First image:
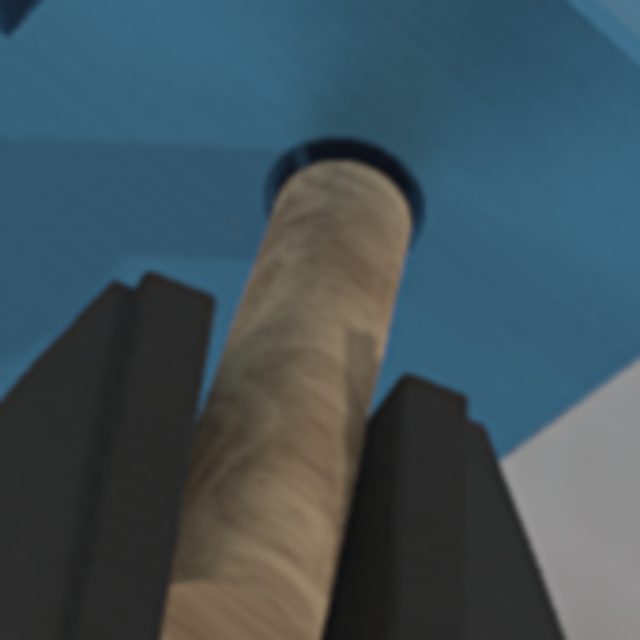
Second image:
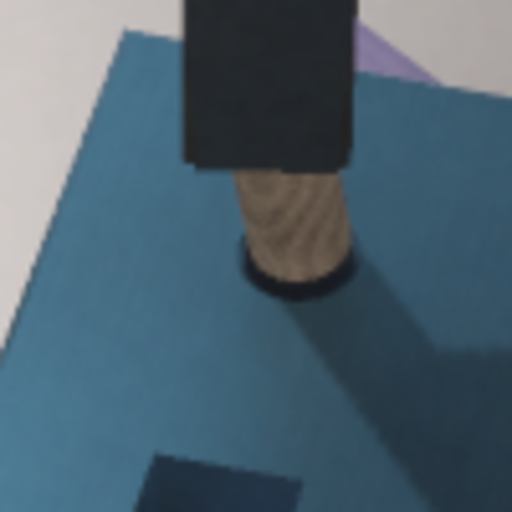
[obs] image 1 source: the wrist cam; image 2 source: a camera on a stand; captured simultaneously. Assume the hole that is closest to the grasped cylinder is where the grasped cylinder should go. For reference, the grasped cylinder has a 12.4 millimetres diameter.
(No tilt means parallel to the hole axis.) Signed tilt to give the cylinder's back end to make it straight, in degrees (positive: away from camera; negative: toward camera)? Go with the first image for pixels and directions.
+5°
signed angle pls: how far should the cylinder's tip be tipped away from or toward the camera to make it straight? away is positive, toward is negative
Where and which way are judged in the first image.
-5°
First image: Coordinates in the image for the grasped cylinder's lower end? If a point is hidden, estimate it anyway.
[342, 221]
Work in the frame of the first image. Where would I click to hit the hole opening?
[344, 205]
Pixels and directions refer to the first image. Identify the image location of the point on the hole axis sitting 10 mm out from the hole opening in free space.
[325, 268]
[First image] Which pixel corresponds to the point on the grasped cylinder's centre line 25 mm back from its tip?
[297, 376]
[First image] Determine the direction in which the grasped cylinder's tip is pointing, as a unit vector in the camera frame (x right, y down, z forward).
[0.11, -0.43, 0.90]
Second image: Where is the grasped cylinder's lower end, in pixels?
[300, 239]
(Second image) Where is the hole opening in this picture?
[299, 253]
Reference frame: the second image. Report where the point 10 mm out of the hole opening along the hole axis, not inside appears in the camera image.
[295, 200]
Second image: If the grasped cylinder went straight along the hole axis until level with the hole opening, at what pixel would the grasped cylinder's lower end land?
[301, 251]
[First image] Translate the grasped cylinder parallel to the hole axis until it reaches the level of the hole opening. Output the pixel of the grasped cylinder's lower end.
[346, 208]
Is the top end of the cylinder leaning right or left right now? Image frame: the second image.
Left
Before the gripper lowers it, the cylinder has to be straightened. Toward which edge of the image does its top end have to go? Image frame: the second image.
Right
